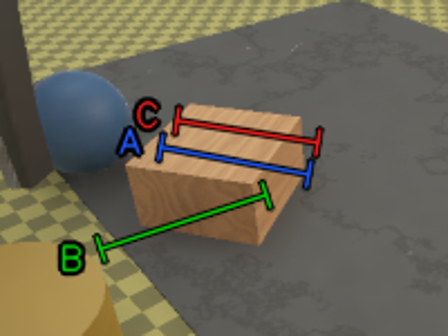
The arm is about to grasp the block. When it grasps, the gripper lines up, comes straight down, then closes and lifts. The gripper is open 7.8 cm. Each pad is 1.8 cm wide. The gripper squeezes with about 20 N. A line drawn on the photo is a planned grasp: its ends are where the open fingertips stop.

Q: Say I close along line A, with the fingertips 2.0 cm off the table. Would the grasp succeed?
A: Yes.
